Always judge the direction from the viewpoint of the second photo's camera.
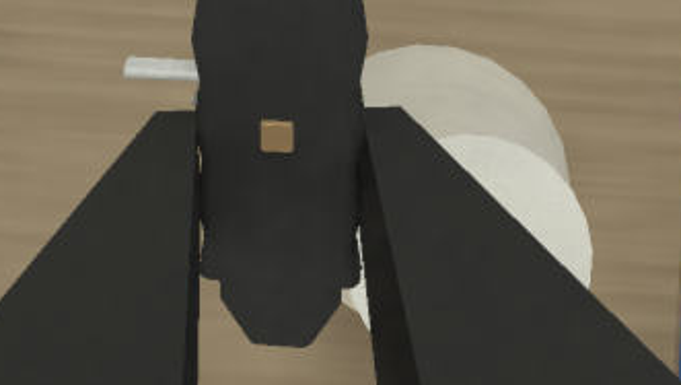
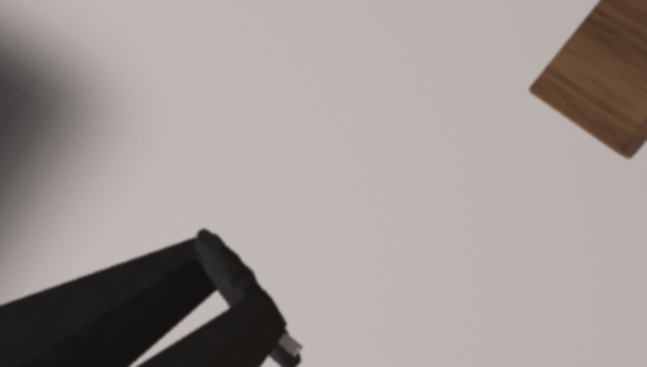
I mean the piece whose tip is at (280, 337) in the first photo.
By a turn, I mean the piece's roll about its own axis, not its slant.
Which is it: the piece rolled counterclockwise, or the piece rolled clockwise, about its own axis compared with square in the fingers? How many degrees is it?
8° counterclockwise

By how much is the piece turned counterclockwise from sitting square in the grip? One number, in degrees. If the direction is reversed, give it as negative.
8
